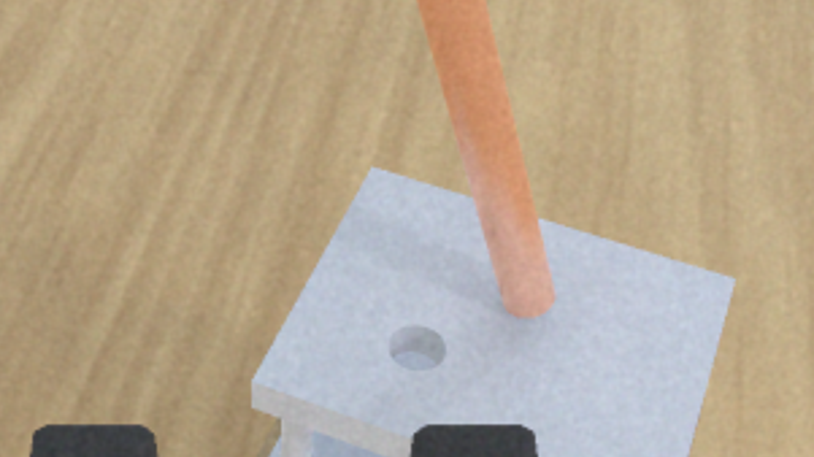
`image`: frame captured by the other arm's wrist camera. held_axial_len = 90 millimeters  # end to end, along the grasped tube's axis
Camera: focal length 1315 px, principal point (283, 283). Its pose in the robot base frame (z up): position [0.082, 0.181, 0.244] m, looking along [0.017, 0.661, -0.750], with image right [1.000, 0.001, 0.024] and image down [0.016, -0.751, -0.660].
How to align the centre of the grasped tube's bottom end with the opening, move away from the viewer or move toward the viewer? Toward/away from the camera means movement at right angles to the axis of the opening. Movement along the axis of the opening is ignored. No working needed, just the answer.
toward
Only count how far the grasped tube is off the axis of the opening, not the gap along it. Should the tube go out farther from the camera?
No
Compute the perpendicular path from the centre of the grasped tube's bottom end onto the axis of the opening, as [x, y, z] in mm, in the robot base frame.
[-17.7, -8.8, 0.0]
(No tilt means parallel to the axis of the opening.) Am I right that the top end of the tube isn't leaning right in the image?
Yes
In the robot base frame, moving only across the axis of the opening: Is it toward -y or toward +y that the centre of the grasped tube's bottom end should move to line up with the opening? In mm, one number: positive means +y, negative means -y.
-9
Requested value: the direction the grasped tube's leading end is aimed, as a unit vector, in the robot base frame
[0.32, -0.01, -0.95]
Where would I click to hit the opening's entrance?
(417, 347)
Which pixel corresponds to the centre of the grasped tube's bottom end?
(529, 297)
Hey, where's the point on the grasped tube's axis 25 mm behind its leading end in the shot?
(499, 185)
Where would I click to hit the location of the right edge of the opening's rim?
(445, 353)
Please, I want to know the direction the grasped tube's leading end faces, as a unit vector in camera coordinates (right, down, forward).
[0.30, 0.64, 0.71]
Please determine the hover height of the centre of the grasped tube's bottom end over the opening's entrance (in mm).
2
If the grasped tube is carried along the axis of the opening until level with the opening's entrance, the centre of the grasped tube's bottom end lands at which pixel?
(527, 305)
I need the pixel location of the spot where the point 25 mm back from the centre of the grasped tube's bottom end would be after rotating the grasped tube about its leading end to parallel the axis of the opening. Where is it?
(558, 180)
